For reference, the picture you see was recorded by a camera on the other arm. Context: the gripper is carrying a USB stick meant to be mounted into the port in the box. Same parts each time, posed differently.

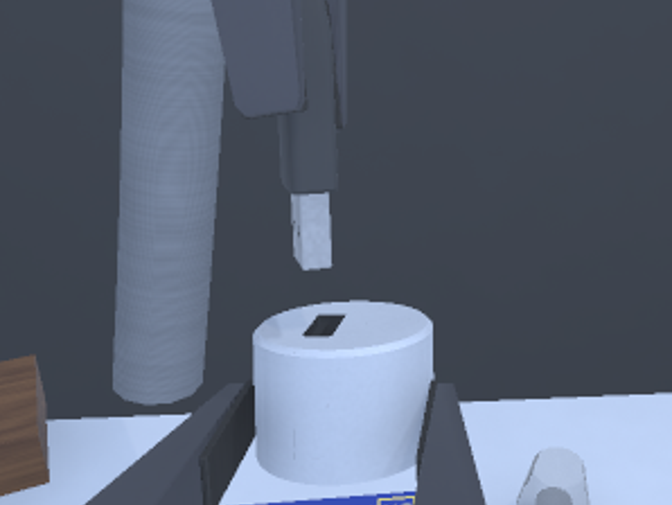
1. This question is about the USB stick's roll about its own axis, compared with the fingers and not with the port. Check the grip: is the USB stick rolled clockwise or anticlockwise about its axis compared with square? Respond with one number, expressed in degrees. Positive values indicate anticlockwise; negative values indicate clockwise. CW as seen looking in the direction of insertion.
24
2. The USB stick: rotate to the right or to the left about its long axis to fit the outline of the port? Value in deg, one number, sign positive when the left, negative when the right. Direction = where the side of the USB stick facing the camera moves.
21
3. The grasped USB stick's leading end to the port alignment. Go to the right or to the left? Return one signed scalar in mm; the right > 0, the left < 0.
1.7
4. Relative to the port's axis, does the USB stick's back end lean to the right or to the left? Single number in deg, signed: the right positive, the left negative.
-1
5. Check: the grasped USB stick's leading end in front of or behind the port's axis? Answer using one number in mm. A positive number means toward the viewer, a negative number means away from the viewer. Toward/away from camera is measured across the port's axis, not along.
1.4
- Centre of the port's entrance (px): (324,324)
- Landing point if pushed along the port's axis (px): (313,328)

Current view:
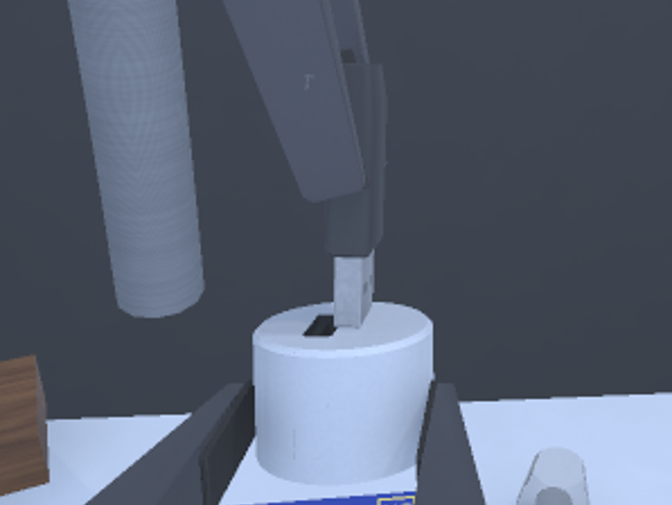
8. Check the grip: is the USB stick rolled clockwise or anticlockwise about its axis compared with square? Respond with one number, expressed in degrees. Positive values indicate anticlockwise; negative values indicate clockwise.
0
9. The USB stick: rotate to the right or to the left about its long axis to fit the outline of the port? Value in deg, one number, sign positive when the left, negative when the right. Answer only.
0
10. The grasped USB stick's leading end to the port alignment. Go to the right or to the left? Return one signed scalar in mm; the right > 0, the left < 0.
-4.7
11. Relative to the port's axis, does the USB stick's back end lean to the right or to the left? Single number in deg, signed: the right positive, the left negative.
2
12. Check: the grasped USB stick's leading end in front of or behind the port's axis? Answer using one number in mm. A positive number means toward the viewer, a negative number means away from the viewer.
-2.9
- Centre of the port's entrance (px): (324,324)
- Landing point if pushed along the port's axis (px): (353,318)

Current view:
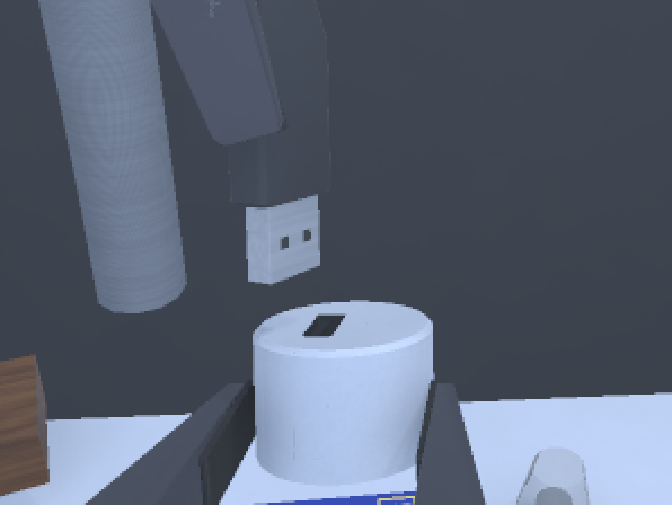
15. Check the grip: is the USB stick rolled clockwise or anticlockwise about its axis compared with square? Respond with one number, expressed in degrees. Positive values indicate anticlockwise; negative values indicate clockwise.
-24
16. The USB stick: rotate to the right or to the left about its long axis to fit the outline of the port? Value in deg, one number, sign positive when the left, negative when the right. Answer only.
-24
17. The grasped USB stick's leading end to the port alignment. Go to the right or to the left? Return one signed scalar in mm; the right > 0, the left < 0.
5.9
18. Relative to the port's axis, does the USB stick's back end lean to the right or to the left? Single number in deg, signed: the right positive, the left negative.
0
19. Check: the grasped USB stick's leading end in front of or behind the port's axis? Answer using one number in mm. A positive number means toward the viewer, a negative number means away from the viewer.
5.4
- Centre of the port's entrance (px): (324,324)
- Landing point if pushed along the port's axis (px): (286,337)

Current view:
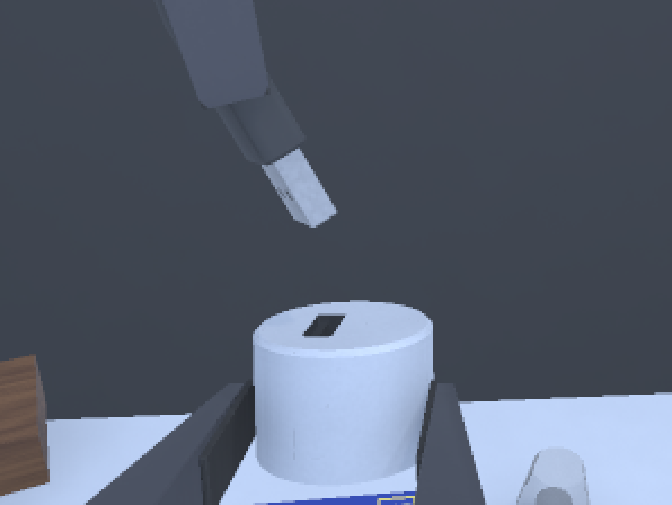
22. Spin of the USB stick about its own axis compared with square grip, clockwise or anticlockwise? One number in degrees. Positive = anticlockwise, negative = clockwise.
10
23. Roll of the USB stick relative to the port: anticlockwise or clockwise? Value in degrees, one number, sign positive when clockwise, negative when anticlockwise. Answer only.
-28
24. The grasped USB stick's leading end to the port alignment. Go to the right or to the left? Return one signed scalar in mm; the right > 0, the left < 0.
1.1
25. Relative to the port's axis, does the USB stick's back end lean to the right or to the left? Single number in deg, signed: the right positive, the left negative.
-28
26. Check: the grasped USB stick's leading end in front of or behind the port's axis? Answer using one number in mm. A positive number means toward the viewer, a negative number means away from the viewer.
2.9
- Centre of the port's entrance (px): (324,324)
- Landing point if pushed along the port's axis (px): (318,330)
